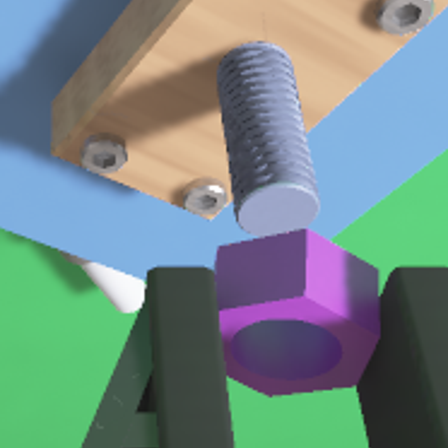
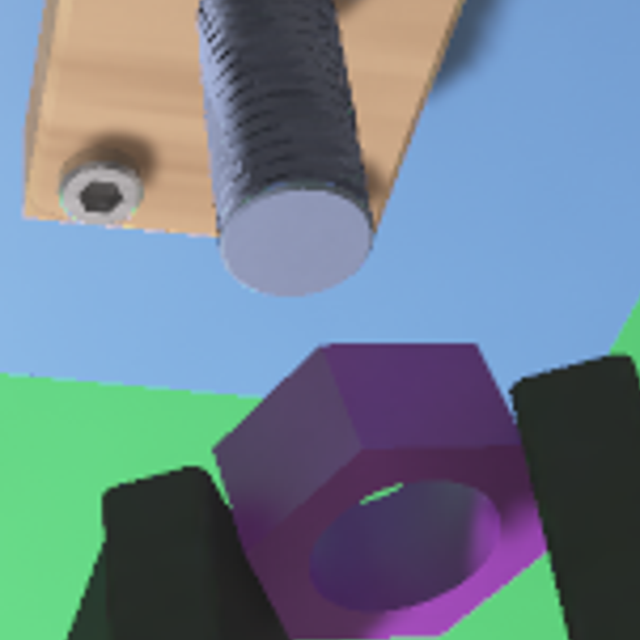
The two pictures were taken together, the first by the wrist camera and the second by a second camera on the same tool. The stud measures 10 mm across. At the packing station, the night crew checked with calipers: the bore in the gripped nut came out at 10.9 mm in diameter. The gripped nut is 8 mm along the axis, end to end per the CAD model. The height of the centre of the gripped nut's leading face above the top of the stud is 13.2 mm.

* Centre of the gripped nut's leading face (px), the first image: x=289, y=282
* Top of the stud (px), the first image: x=277, y=213
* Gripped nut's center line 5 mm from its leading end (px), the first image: x=287, y=321
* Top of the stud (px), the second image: x=297, y=244
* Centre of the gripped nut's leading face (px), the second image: x=360, y=441
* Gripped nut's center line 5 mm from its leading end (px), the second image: x=385, y=503
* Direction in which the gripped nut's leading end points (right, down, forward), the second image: [-0.14, -0.71, 0.69]
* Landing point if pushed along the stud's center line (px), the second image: x=336, y=285
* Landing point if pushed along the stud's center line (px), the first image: x=273, y=187
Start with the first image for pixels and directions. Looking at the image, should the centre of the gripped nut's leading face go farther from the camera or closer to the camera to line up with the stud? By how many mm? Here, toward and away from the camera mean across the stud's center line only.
Farther, 4.6 mm
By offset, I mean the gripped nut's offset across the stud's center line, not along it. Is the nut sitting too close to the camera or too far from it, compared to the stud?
Too close
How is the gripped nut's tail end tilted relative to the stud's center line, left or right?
Left
